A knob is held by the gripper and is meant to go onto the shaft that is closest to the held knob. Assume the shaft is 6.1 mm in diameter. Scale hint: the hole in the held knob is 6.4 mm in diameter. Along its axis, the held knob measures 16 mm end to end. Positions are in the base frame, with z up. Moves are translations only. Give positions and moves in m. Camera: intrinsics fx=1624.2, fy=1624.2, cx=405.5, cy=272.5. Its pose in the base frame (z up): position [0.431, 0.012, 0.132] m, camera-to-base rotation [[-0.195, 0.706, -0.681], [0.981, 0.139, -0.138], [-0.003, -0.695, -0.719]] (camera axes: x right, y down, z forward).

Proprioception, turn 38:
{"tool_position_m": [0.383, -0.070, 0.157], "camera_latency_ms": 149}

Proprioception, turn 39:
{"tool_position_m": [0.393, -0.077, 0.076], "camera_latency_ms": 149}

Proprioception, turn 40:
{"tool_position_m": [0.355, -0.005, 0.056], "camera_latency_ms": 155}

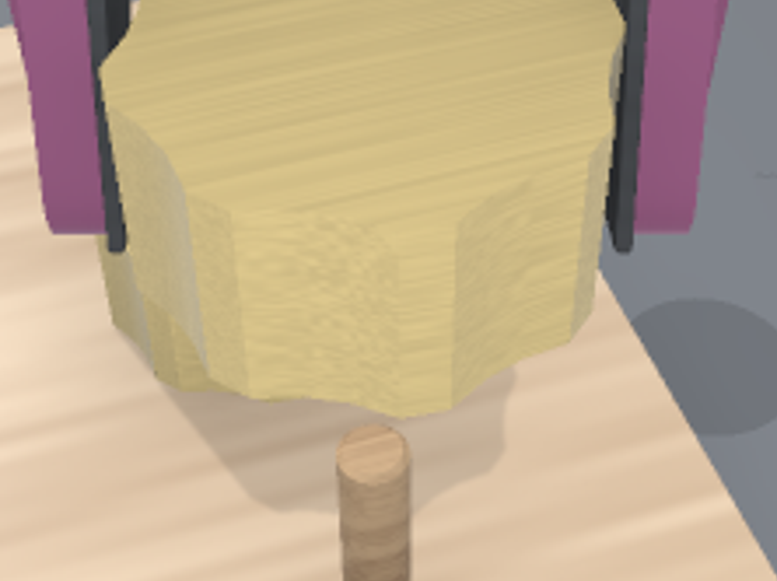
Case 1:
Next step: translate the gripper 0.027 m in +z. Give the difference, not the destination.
[0.000, 0.000, 0.027]

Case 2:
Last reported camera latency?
155 ms

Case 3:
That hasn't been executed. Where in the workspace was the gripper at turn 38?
[0.383, -0.070, 0.157]

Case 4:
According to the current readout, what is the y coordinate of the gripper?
-0.005
